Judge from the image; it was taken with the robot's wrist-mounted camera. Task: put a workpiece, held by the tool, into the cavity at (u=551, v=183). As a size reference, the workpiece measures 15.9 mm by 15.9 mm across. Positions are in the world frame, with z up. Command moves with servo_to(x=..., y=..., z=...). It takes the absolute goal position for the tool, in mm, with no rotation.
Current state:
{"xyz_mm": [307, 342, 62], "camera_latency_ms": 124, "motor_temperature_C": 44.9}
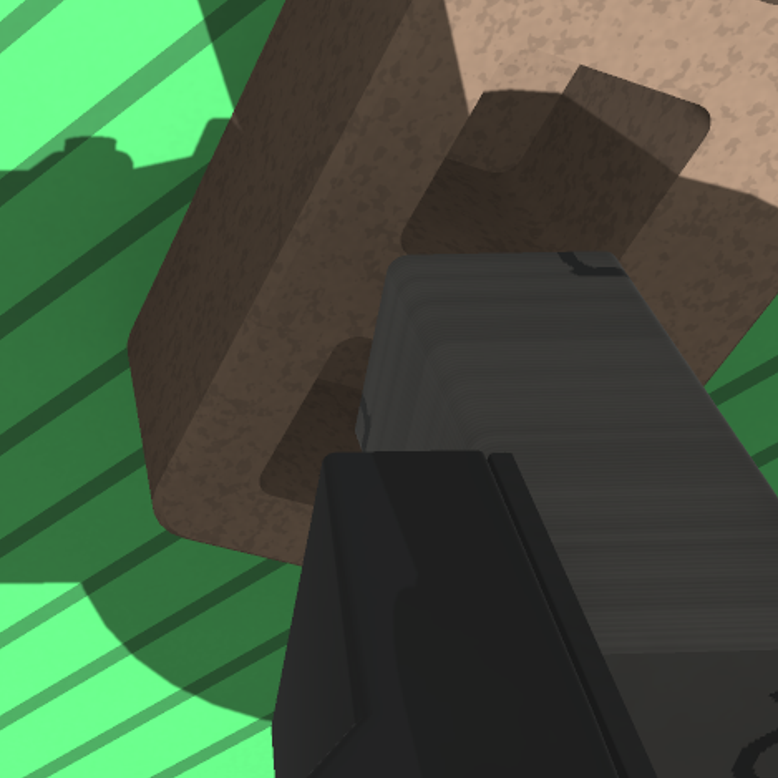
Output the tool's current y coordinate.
342
